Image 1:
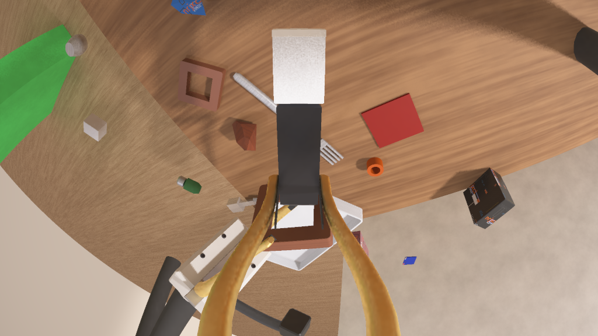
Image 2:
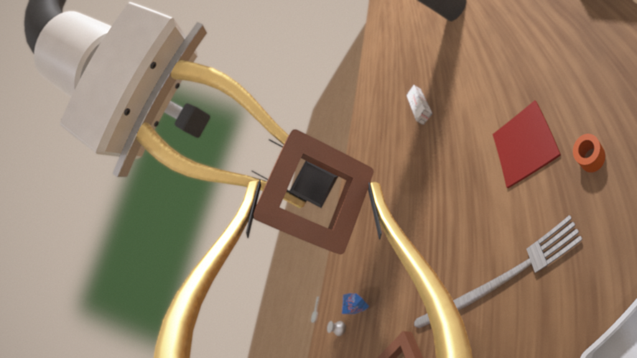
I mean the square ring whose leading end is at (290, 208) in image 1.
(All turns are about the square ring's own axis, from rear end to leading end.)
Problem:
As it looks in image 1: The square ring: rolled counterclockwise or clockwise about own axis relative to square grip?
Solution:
counterclockwise
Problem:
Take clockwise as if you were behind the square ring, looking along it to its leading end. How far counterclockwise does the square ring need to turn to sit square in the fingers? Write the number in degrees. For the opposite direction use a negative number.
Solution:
22
